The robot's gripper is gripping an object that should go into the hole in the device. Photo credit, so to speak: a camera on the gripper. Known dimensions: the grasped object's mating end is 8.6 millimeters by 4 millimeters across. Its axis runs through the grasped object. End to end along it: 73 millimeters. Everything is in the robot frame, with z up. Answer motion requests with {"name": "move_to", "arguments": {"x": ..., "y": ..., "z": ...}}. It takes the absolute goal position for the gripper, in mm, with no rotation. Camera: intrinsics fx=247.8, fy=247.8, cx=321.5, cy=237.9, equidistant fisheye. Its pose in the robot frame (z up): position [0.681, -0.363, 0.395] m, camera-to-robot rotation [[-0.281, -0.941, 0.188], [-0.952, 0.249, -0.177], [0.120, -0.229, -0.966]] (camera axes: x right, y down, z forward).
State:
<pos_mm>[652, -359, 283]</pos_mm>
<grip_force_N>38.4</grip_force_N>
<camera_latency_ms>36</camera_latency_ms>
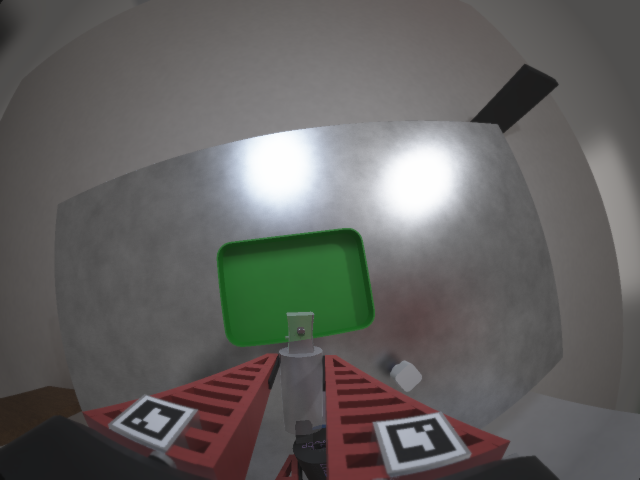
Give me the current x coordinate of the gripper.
652
